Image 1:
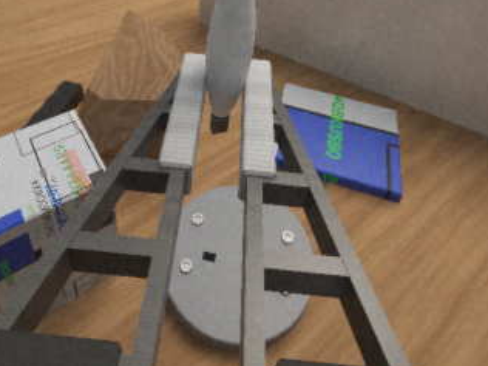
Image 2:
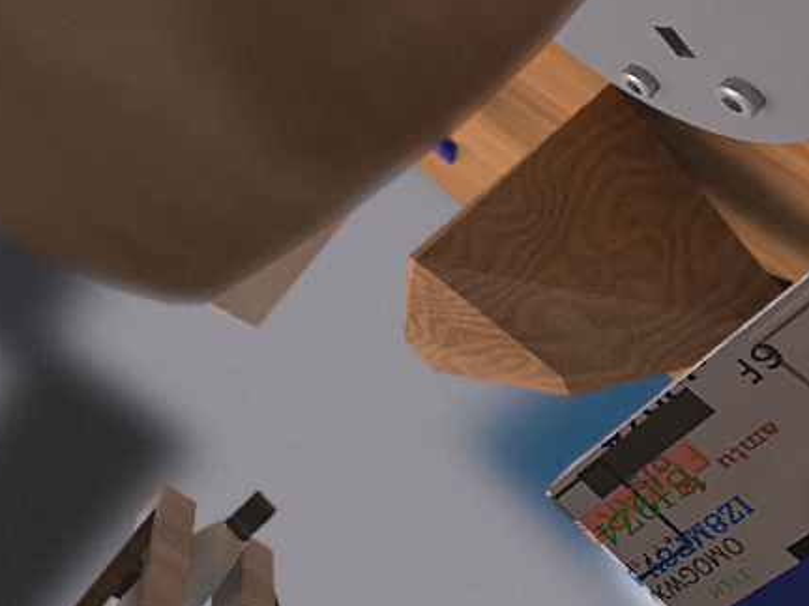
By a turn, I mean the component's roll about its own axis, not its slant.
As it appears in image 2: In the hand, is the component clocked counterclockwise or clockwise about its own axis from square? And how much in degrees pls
clockwise, 22.1°
